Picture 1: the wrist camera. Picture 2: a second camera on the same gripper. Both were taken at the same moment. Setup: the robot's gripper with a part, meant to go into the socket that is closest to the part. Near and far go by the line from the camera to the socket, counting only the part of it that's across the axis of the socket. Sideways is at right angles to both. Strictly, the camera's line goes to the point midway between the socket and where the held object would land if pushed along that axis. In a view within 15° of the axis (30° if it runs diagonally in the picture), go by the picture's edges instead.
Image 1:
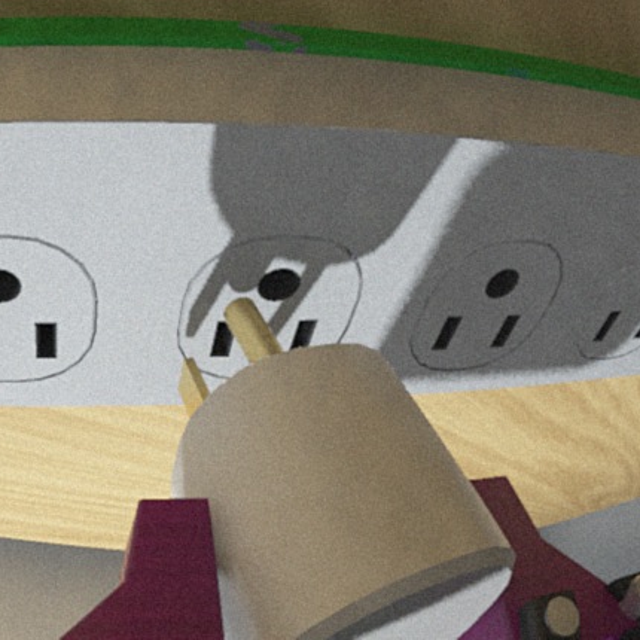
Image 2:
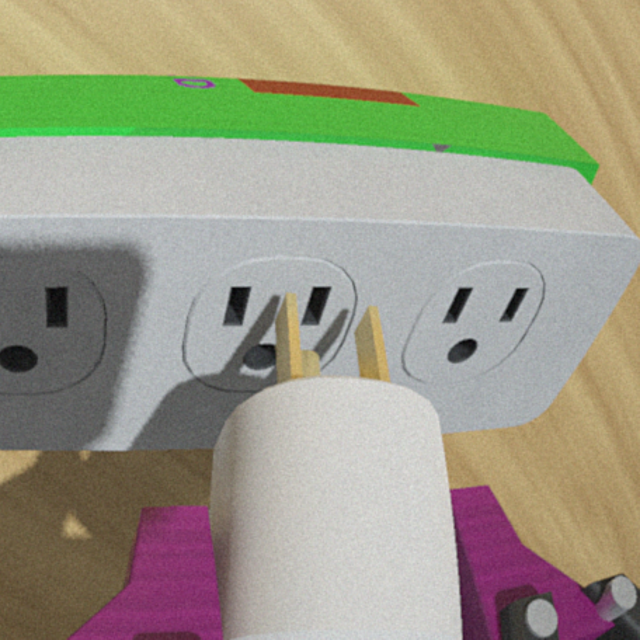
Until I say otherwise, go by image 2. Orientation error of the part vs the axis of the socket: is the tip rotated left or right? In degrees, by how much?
right, 12 degrees

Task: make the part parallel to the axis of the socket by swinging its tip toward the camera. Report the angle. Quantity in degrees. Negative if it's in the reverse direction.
-1

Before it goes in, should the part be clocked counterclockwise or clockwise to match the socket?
counterclockwise

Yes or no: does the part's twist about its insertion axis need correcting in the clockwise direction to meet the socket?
No
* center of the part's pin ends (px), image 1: [230, 340]
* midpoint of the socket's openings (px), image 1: [270, 314]
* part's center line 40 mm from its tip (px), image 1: [350, 577]
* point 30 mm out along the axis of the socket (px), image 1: [318, 493]
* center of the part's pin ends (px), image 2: [315, 333]
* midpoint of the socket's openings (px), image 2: [270, 331]
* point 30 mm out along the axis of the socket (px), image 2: [316, 499]
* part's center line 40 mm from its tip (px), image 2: [325, 594]
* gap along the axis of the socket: 3 mm
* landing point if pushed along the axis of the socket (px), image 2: [310, 320]
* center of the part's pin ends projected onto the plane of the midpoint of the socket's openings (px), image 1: [227, 326]

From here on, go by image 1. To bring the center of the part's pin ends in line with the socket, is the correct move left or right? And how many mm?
right, 7 mm

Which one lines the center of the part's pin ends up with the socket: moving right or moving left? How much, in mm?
right, 7 mm
